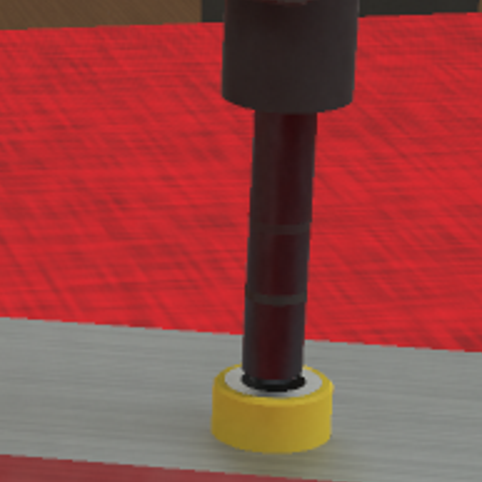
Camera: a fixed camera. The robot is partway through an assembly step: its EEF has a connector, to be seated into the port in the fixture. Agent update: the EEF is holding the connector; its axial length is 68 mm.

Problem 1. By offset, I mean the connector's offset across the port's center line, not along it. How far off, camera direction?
2 mm too close to the camera.
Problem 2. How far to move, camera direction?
2 mm away from the camera.
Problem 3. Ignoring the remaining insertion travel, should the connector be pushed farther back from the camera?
Yes.
